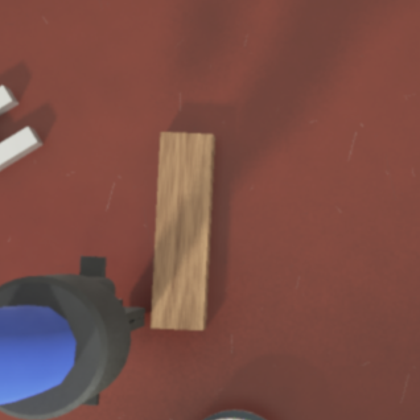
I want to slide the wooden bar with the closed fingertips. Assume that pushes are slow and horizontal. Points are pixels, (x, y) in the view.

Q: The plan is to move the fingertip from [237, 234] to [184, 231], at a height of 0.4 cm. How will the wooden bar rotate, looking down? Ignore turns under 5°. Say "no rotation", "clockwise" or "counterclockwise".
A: no rotation

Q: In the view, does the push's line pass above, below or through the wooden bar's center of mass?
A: Through it

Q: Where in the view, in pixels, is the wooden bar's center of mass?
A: [183, 231]

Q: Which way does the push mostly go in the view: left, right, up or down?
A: left
